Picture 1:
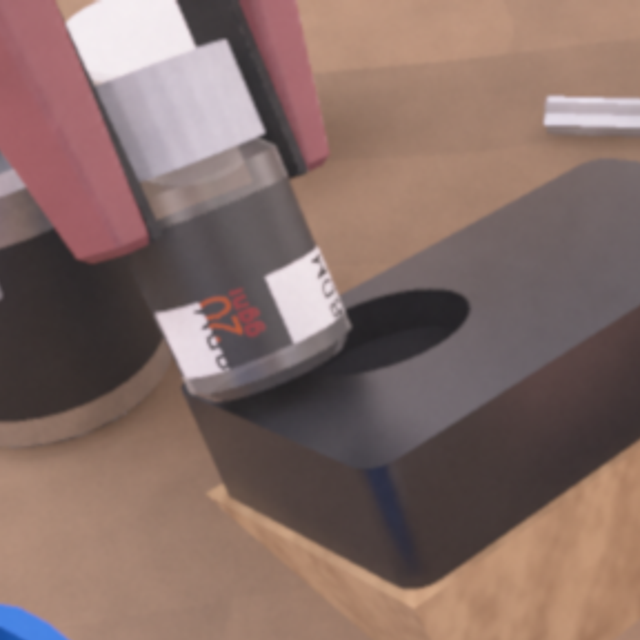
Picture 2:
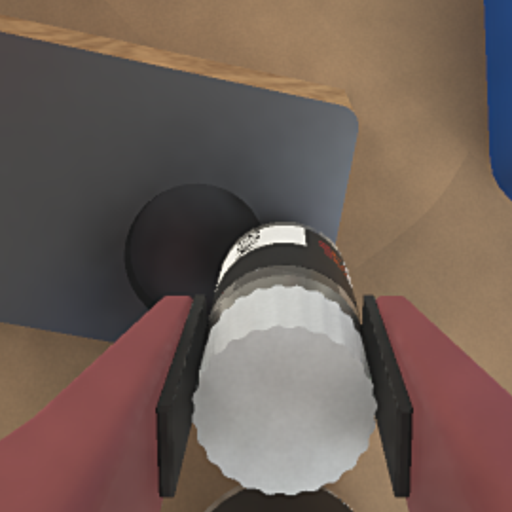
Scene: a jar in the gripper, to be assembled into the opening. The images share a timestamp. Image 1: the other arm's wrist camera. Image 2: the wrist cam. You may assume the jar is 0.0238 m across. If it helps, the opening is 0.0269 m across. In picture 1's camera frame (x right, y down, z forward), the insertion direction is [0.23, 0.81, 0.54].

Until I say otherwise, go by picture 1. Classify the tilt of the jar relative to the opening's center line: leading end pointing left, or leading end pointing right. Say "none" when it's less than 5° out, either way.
none
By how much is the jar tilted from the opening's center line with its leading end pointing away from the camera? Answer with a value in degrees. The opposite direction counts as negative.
-11
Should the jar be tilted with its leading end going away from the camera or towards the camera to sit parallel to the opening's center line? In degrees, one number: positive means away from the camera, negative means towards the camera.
11
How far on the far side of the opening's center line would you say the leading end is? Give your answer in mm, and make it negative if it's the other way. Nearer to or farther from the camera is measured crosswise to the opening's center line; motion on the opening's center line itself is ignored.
-6.6
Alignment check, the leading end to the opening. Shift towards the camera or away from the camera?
away
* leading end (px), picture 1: [276, 370]
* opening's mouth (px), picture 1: [381, 330]
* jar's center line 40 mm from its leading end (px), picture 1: [148, 83]
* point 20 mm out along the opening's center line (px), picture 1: [337, 199]
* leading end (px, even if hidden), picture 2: [284, 278]
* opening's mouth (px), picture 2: [196, 254]
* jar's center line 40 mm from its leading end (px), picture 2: [284, 404]
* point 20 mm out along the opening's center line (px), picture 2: [188, 275]
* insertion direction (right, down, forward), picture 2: [-0.08, 0.03, 1.00]
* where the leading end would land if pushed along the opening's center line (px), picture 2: [283, 276]
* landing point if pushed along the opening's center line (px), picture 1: [281, 383]
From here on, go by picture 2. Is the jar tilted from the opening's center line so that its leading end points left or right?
right
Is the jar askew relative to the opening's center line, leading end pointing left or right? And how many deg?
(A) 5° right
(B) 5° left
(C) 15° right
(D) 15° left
A
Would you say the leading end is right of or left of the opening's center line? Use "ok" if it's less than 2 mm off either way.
right
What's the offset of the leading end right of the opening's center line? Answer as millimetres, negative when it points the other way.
16.7
